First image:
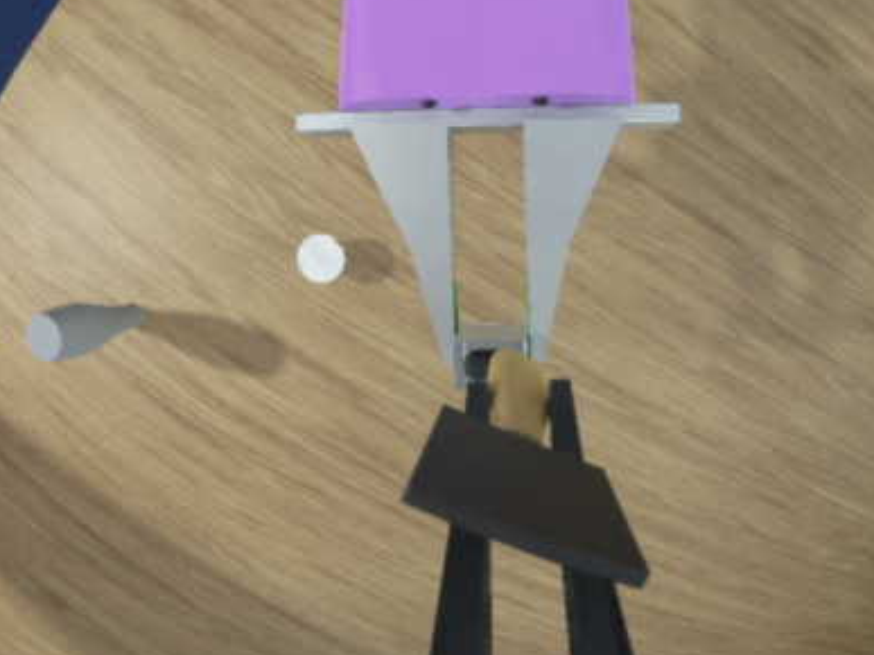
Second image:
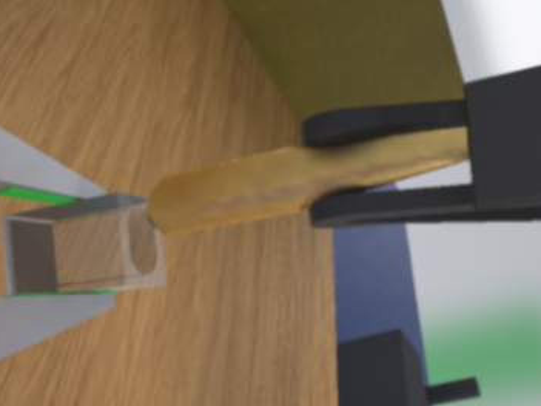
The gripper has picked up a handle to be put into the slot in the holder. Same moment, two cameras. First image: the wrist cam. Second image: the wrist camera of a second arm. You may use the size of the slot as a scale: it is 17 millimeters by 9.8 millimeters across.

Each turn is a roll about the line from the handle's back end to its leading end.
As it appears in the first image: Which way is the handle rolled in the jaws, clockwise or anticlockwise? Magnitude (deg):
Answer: 26 degrees clockwise
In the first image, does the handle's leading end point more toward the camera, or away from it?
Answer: Away
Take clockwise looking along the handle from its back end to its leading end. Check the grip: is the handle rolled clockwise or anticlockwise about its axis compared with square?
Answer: Clockwise
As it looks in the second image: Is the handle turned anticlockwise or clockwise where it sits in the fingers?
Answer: Clockwise
